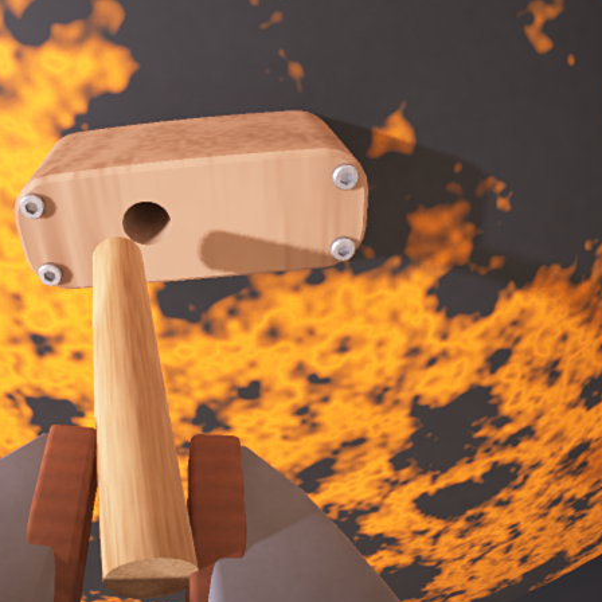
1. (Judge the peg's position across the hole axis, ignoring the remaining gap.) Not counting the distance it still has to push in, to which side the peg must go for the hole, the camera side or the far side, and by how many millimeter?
To the camera side, 2.4 mm.
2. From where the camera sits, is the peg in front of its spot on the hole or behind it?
behind
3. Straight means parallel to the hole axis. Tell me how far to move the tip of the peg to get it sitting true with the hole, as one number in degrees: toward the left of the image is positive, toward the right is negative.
-9°
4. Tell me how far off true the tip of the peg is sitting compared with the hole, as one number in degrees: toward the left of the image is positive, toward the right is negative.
9°
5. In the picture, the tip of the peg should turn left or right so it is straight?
right
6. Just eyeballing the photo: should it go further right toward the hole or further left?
It should go further right.
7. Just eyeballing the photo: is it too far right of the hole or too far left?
It's too far left.
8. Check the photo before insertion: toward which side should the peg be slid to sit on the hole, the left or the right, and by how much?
The right, 4.1 mm
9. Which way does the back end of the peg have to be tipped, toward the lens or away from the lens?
Away from the lens
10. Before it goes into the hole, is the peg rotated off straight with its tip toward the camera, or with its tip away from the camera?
It's rotated with its tip away from the camera.
